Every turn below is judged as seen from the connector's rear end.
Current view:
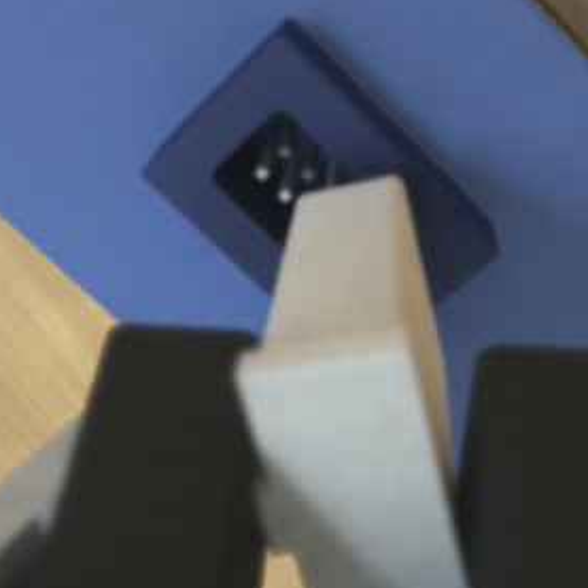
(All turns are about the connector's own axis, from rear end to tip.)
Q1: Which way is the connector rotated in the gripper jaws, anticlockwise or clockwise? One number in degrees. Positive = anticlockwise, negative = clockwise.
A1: 15
